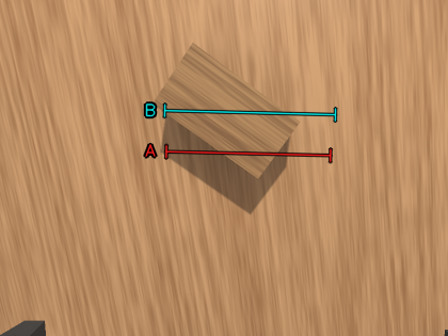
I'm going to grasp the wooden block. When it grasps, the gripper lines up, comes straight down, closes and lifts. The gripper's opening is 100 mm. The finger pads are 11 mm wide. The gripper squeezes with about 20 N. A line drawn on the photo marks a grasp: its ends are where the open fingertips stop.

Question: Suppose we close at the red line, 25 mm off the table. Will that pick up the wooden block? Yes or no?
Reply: No
